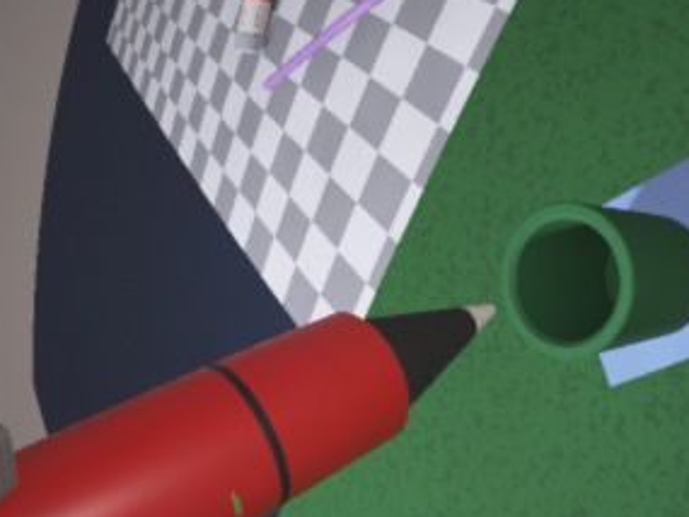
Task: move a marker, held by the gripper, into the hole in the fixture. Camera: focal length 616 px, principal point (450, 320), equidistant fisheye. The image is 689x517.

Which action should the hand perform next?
Tilt the marker's back end 14 deg toward the top of the picture, pivoting on its leading end. Move the marker 3.6 mm toward the top of the picture. Then push it straight in.
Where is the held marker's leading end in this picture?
(491, 309)
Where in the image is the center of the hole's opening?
(562, 280)
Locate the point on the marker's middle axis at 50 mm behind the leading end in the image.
(180, 468)
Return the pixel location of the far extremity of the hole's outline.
(513, 285)
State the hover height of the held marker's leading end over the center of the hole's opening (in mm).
19.9 mm
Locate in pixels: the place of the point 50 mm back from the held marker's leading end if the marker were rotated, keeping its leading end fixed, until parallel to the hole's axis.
(152, 346)
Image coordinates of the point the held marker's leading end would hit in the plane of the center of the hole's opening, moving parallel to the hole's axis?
(564, 301)
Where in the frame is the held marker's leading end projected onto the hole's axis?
(488, 284)
